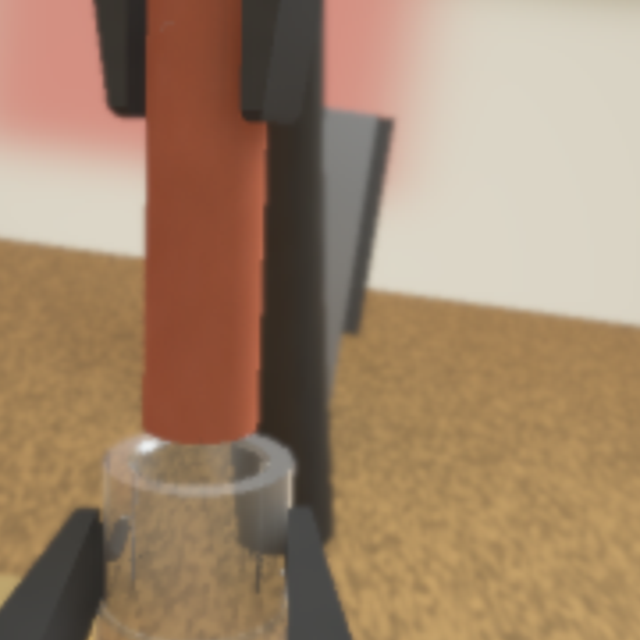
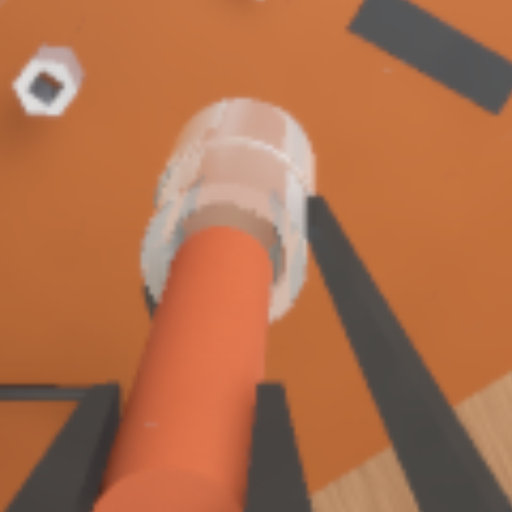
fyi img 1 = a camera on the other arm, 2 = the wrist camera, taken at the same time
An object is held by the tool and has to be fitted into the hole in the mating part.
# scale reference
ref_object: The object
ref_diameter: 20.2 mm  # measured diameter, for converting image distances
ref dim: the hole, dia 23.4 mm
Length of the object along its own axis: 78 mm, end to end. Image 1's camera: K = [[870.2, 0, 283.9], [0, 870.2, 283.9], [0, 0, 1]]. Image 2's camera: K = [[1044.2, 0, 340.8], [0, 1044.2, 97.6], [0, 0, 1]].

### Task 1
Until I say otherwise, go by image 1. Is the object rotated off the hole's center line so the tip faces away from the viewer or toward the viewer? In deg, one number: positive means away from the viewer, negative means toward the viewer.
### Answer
0

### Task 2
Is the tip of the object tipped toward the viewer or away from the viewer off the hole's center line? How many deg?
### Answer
0°
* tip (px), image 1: [200, 425]
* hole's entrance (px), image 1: [199, 458]
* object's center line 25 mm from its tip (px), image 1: [203, 286]
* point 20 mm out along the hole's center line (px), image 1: [201, 349]
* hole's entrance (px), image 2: [224, 260]
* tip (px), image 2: [221, 273]
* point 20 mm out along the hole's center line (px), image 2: [215, 305]
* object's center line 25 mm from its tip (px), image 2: [209, 334]
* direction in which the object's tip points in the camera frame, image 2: [-0.03, -0.26, 0.96]
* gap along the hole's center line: 6.2 mm
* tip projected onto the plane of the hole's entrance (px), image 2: [224, 260]
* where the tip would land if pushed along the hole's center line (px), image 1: [199, 458]
